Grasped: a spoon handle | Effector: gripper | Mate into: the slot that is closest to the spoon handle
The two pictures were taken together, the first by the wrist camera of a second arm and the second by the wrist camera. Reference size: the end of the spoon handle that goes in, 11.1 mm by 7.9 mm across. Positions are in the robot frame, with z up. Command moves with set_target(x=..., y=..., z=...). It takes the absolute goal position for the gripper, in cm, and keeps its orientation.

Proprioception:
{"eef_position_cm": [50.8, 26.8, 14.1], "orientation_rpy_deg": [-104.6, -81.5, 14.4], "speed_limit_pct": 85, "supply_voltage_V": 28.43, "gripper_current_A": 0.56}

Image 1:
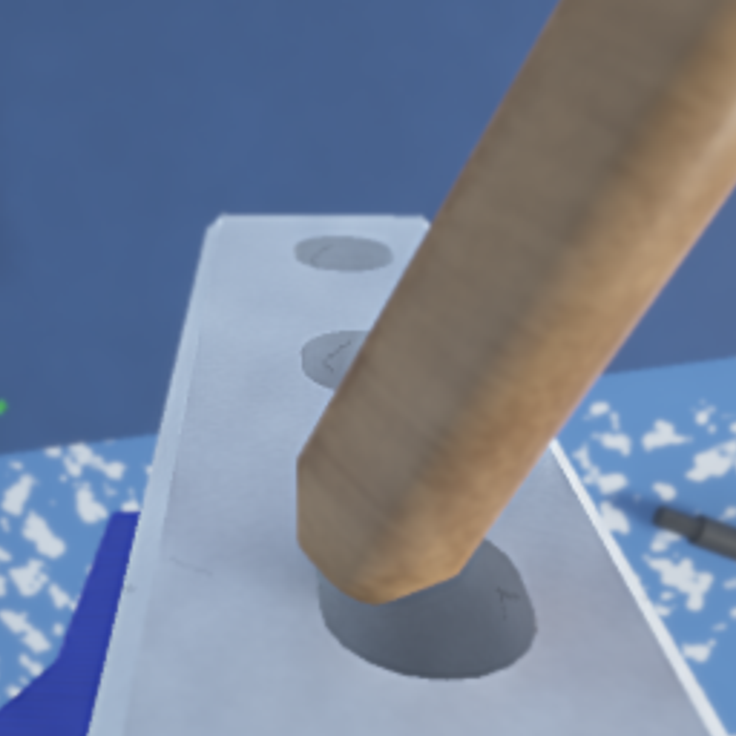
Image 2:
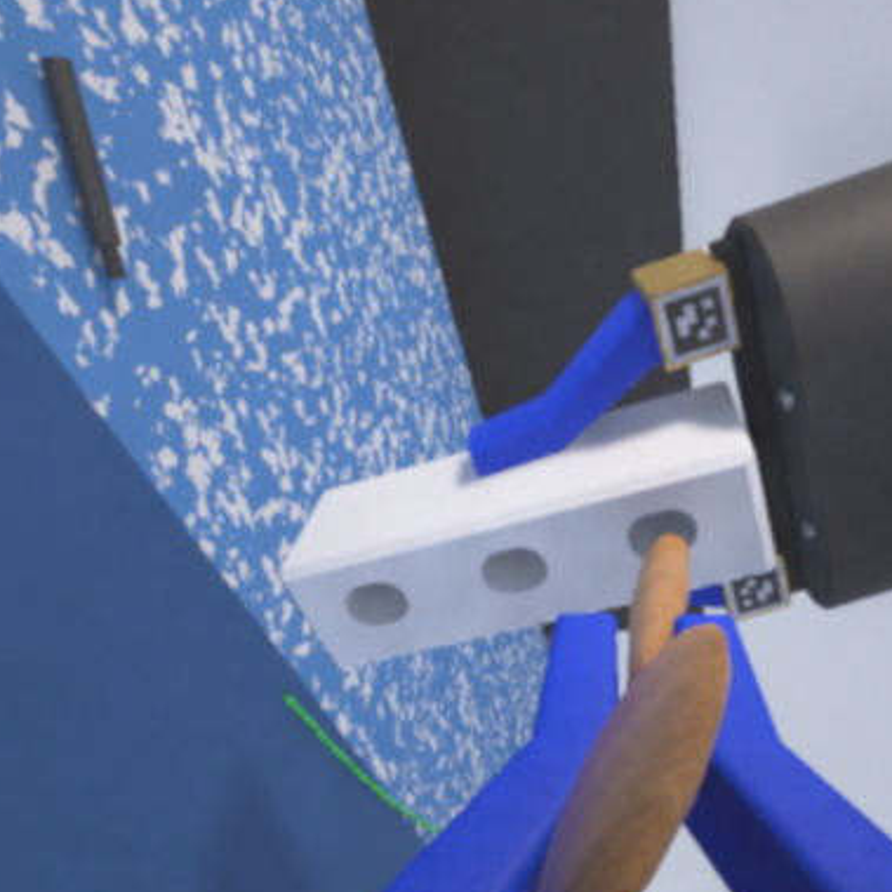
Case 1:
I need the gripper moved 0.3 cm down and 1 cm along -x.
set_target(x=49.8, y=26.8, z=13.8)
